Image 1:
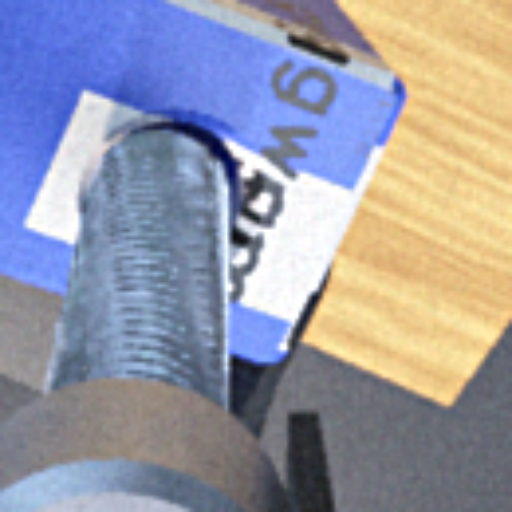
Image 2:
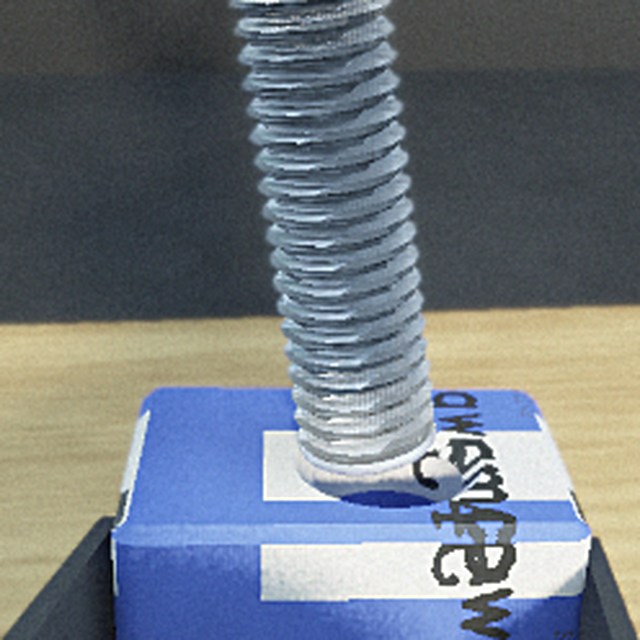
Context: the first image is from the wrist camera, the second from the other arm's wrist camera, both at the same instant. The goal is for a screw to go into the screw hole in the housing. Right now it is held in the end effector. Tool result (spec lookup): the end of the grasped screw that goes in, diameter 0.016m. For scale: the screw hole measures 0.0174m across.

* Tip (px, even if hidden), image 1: x=157, y=193
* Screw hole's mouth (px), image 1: x=171, y=198
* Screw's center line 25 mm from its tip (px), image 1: x=149, y=270
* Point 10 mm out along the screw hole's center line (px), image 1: x=183, y=230
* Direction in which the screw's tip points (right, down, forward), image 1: [-0.02, -0.27, 0.96]
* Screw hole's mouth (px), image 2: x=388, y=462
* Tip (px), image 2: x=369, y=443
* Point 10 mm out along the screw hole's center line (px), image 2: x=392, y=382
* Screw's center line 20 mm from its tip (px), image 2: x=347, y=281
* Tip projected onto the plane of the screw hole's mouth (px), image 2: x=368, y=460
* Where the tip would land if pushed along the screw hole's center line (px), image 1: x=155, y=187
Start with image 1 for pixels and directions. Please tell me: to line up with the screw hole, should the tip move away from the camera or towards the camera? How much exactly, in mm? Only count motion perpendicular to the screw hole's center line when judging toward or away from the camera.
2.0 mm away
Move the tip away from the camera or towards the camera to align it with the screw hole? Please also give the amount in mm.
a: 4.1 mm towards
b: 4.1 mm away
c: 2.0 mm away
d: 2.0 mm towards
c
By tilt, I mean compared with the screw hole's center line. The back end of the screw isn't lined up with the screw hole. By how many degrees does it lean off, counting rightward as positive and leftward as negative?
-7.7°
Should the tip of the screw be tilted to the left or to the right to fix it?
The tip should be tilted to the left.
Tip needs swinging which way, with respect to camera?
Toward the camera.
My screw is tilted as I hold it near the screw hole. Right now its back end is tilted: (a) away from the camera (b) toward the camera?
b
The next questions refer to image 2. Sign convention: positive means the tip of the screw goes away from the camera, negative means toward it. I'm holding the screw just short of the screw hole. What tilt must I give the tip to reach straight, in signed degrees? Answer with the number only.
-2.4
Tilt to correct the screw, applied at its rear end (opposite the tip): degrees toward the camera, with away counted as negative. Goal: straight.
-2.4°
